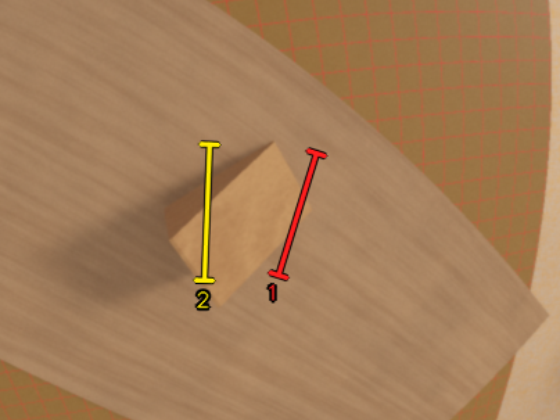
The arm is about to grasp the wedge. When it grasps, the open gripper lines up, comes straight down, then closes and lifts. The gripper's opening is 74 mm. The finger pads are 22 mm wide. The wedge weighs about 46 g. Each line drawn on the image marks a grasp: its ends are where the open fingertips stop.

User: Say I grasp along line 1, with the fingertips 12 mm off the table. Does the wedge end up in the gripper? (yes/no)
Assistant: no
